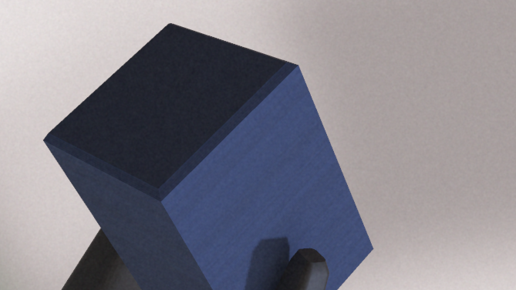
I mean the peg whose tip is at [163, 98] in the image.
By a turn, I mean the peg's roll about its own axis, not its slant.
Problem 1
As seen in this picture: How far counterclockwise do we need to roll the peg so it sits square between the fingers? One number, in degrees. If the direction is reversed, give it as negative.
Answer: -13

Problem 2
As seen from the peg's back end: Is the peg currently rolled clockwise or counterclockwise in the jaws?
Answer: clockwise

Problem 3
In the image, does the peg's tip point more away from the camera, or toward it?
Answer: toward

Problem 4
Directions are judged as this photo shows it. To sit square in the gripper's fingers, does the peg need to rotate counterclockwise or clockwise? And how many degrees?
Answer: 13 deg clockwise
